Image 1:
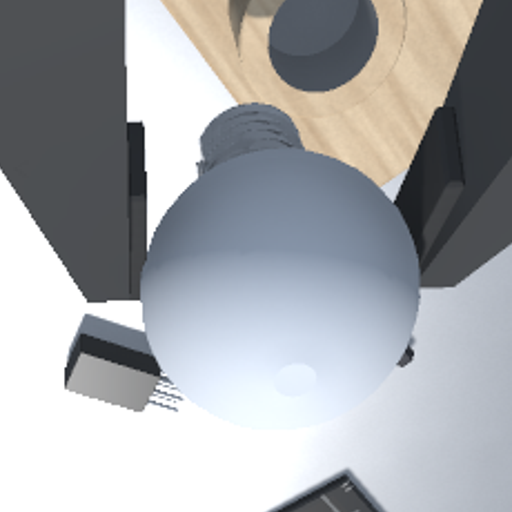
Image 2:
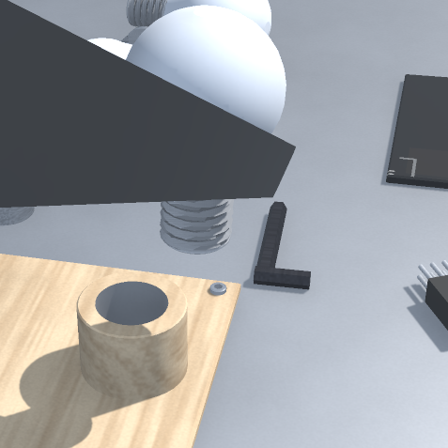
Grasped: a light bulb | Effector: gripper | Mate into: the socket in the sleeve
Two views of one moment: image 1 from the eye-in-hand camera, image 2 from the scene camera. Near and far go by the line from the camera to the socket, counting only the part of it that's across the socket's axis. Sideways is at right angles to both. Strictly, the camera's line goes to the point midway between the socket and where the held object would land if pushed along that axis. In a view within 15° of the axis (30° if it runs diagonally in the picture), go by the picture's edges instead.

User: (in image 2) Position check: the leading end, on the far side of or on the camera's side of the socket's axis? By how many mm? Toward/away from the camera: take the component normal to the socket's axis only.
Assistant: Camera's side, 6.2 mm
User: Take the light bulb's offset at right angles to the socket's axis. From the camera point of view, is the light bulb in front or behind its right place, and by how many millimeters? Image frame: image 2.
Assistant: In front, 6.2 mm
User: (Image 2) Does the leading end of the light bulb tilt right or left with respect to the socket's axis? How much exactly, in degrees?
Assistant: Left, 2 degrees
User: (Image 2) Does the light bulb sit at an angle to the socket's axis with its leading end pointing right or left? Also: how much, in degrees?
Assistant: Left, 2 degrees
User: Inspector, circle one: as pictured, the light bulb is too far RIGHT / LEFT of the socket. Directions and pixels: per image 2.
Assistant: Right
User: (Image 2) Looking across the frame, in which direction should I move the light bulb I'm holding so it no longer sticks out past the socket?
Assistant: To the left.
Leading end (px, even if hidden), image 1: (248, 152)
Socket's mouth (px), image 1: (322, 37)
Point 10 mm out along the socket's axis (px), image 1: (333, 60)
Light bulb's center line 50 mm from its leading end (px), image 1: (288, 349)
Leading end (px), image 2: (195, 236)
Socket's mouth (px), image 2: (131, 302)
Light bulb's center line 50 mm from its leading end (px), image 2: (204, 38)
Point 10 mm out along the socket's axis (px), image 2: (130, 270)
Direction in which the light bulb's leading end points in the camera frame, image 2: [0.03, 0.84, 0.54]
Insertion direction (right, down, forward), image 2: [0.08, 0.83, 0.55]
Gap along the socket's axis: 23.9 mm
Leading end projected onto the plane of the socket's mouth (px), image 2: (195, 317)
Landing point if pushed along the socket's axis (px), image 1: (232, 91)
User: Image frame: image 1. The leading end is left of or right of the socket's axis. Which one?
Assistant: Left
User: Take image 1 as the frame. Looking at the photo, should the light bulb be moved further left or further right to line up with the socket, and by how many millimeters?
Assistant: Further right, 16.9 mm
